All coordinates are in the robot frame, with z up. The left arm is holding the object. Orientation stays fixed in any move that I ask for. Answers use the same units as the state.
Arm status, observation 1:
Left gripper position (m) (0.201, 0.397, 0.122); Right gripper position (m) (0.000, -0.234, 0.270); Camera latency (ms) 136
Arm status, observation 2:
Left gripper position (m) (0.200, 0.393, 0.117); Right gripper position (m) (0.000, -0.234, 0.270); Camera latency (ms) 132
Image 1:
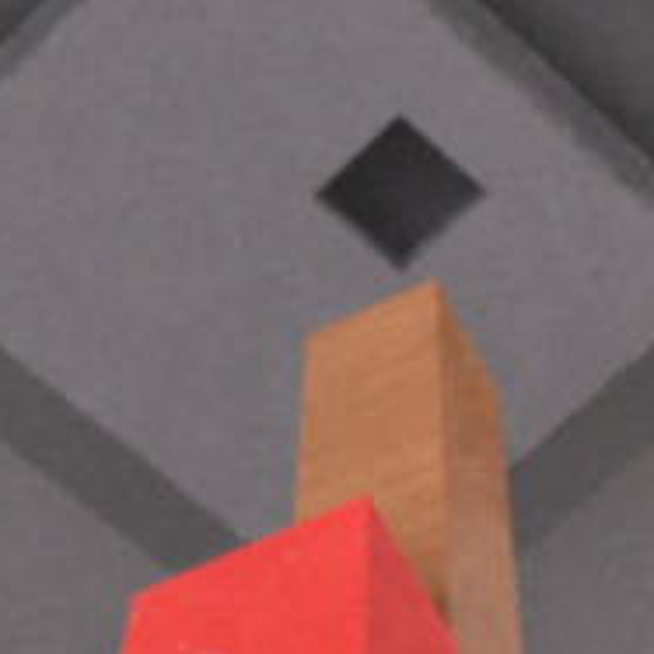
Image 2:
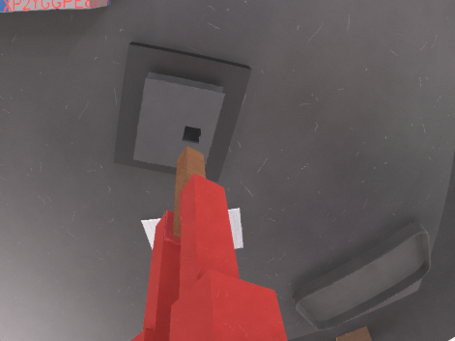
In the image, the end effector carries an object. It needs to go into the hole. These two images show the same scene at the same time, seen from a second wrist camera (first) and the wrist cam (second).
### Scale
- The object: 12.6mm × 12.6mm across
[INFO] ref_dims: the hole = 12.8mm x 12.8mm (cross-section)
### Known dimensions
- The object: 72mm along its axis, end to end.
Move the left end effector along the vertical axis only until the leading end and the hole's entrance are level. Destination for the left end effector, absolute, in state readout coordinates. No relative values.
(0.200, 0.393, 0.084)

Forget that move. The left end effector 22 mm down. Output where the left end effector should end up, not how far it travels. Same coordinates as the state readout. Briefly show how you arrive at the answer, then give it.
Now at (0.200, 0.393, 0.117)
Move by (0.000, 0.000, -0.022)
x: 0.200 + 0.000 = 0.200
y: 0.393 + 0.000 = 0.393
z: 0.117 - 0.022 = 0.095
So: (0.200, 0.393, 0.095)
